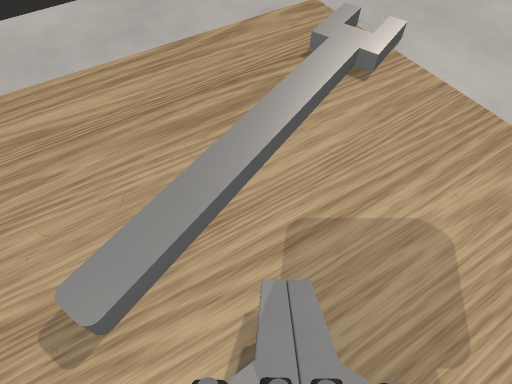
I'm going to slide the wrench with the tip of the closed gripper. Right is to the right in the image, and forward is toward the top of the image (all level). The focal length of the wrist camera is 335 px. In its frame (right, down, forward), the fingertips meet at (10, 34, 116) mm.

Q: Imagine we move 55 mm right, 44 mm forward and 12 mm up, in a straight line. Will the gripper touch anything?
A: No.
